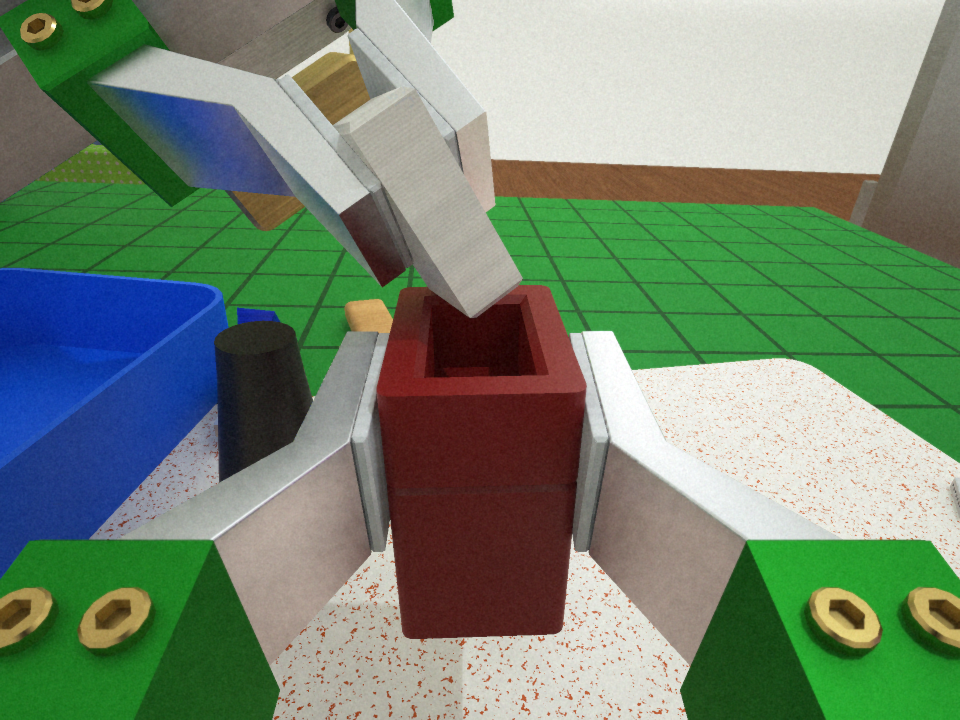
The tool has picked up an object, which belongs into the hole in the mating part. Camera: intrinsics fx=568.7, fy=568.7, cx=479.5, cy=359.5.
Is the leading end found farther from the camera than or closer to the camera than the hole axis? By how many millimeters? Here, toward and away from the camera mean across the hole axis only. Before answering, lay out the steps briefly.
Leading end at (474, 288), hole at (478, 330)
Gap along the axis ≈ 3.3 mm
Pushed straight in, it lands at (475, 307)
Its miss has a component of 22.6 px farther from the camera
Scale that way ≈ 2.59 px/mm
Offset = 22.6 / 2.59 = 8.7 mm
Final answer: farther, 8.7 mm
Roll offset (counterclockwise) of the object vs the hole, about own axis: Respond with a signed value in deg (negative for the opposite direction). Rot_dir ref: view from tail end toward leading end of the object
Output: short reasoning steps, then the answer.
Across its leading end, its midline runs from (455, 303) to (493, 274)
Matched to the hole, that would run from (454, 300) to (496, 277)
So it's rolled about 22° counterclockwise
Final answer: 22
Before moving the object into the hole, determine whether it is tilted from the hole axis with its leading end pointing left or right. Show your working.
Leading end at (474, 288)
30 mm back along its center line: (367, 117)
If it were straight, that would be at (472, 85)
The difference has a component of 105.8 px left
At about 7.24 px/mm, that's 105.8 / 7.24 = 14.6 mm
Its tail end leans asin(14.6 / 30) = 29° that way, so its leading end points right
Final answer: right
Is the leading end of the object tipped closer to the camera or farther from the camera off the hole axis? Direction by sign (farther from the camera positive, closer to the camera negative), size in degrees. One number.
4
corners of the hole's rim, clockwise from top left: (431, 298), (519, 297), (538, 370), (423, 372)
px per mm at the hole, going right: 6.6
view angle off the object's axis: 68°
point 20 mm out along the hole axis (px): (477, 196)
